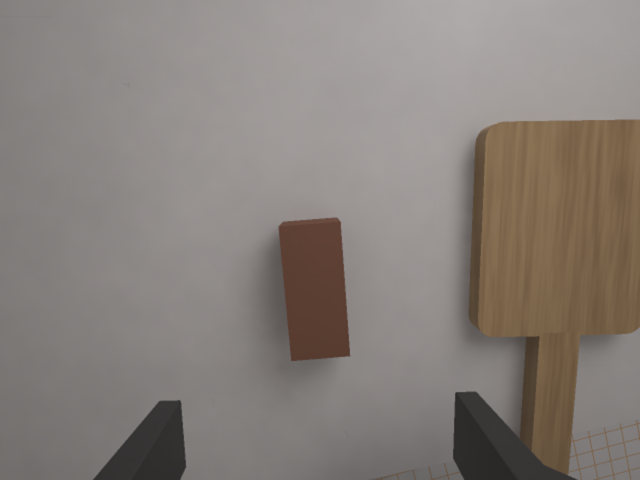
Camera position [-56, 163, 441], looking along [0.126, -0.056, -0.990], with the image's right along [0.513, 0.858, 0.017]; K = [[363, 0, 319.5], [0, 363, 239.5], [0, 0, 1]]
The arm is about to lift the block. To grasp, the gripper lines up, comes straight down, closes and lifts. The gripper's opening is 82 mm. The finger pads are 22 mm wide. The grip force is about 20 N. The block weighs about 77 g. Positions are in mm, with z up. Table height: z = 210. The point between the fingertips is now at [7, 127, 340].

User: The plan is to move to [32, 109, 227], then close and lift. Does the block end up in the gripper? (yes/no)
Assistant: yes

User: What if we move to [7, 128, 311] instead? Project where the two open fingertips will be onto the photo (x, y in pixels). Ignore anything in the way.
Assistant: [212, 383] and [426, 376]

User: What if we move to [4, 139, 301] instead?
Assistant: [239, 351] and [440, 345]

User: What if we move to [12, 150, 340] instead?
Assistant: [257, 412] and [528, 404]
